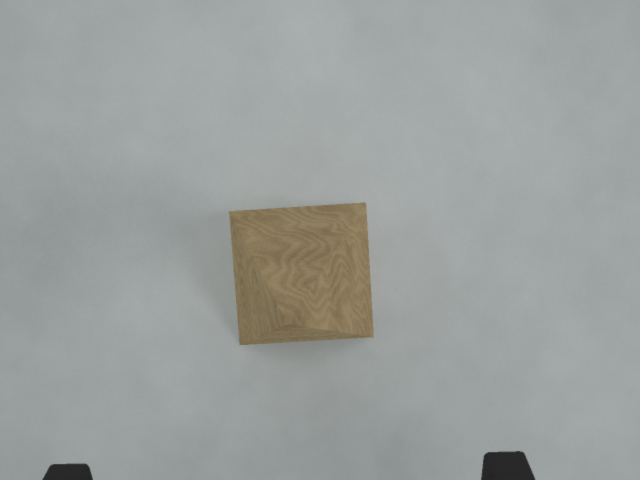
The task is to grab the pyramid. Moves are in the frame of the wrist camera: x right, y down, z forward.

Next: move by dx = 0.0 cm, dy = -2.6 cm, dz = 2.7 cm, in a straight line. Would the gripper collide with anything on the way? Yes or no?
No
